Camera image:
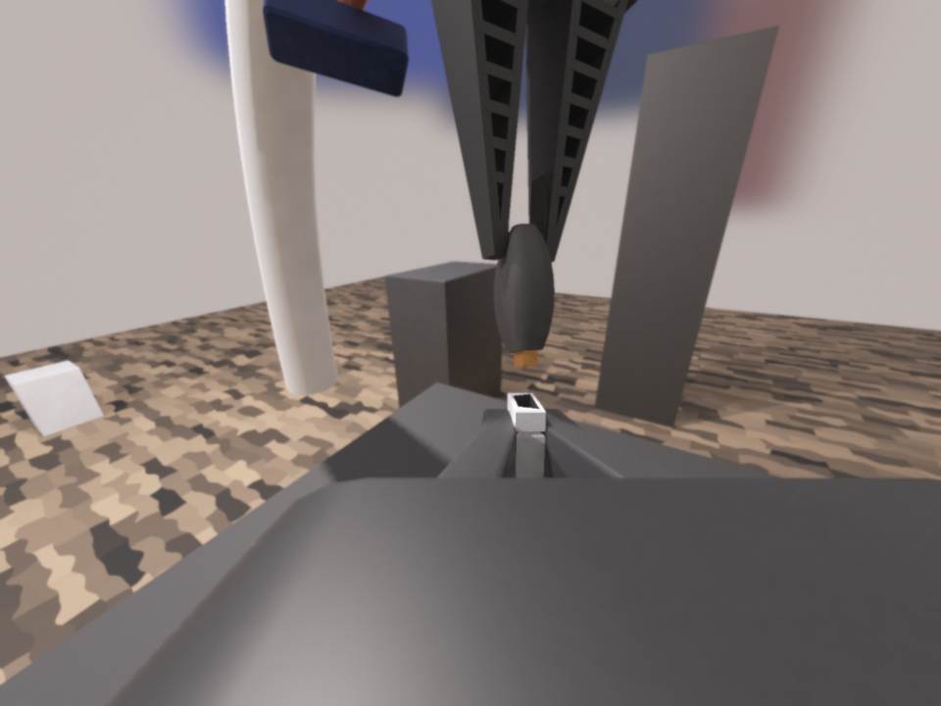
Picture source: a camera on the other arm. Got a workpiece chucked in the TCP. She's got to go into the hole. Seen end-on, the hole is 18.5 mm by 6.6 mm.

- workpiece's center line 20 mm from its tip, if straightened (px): [526, 312]
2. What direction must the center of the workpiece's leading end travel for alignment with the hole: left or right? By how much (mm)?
0 mm
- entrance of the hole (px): [525, 401]
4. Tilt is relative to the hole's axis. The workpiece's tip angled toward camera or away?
toward
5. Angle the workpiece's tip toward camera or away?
away
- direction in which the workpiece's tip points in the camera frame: [0.05, 1.00, -0.04]
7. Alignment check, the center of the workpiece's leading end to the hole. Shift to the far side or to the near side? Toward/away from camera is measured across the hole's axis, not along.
near side
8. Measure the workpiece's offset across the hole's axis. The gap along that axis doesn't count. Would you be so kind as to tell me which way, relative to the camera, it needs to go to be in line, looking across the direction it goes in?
Toward the camera
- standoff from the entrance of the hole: 9 mm
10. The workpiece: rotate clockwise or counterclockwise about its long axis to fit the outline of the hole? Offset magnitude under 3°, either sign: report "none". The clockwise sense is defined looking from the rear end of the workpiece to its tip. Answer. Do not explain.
clockwise
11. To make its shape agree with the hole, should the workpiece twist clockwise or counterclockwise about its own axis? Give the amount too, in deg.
8° clockwise
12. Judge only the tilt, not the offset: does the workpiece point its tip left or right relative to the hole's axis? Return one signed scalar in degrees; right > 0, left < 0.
5
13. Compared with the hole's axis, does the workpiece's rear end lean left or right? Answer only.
left
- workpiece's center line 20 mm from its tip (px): [522, 312]
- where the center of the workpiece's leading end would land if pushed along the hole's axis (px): [524, 389]
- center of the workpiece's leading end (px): [525, 366]
